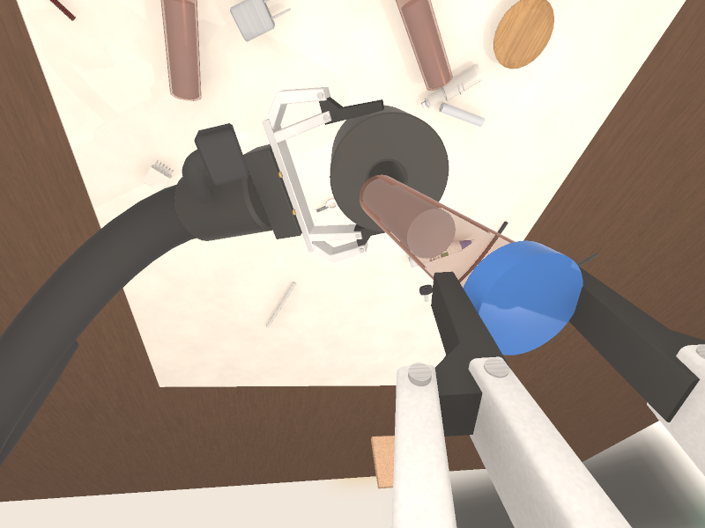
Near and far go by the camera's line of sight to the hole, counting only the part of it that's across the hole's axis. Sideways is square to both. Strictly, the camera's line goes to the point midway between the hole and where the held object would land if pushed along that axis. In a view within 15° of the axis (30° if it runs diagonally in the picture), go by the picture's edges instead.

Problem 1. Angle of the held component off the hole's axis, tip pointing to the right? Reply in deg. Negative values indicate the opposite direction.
-12
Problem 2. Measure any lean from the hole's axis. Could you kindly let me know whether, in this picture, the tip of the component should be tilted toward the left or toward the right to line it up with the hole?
The tip should be tilted toward the right.
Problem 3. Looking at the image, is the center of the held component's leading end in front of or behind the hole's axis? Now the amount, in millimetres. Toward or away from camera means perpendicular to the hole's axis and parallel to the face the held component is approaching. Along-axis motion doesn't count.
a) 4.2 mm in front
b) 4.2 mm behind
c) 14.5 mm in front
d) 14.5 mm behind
a
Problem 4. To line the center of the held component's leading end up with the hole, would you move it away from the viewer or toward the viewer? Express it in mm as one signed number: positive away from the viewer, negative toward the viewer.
4.2
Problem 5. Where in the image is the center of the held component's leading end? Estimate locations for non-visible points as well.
(379, 196)
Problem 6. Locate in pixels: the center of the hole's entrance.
(386, 180)
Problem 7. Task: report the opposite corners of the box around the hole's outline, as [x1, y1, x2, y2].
[368, 161, 405, 198]
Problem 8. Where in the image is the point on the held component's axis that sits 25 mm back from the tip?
(392, 205)
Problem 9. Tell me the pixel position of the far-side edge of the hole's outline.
(393, 196)
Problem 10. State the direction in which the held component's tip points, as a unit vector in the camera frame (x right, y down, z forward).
[-0.23, -0.41, 0.88]
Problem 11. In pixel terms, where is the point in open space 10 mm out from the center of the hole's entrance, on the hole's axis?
(388, 184)
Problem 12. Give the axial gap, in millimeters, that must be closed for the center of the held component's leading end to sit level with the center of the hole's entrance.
Hard to tell at this size: probably 19 to 45 mm. A closer look would help.
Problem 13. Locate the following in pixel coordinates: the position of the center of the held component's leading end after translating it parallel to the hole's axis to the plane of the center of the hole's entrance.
(373, 180)
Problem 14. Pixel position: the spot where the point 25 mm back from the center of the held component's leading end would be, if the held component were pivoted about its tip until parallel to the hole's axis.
(384, 209)
